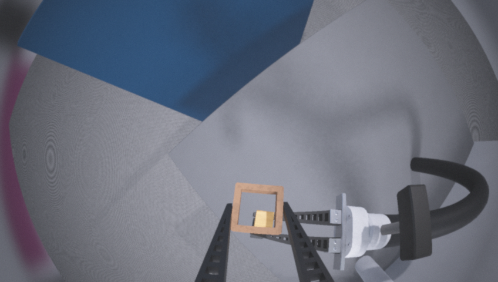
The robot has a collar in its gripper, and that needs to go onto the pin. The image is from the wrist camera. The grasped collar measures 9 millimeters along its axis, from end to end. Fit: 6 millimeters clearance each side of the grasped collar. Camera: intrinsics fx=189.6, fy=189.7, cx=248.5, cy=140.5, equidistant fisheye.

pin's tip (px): (264, 219)
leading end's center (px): (257, 210)
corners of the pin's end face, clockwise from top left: (256, 209), (274, 212), (272, 229), (254, 227)
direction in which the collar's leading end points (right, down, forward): [0.00, 0.50, 0.87]
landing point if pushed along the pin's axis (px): (256, 214)
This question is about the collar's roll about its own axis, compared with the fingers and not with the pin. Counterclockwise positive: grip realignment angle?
+7°
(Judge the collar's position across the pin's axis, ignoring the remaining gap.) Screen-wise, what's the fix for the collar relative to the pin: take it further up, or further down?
Take it further down on the screen.
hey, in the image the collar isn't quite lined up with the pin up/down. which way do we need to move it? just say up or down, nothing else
down
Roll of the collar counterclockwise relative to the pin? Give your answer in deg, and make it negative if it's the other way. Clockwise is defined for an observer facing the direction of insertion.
3
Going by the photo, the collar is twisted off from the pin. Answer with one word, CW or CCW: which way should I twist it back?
CW
